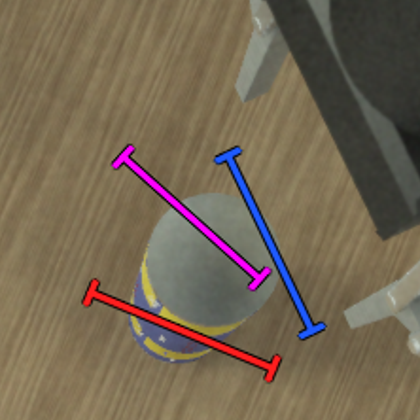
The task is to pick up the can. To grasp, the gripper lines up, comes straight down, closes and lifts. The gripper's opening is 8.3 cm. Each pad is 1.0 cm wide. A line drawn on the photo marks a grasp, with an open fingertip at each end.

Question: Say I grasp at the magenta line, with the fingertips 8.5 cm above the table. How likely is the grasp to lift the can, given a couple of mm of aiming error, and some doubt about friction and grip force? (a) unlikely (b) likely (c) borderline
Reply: a
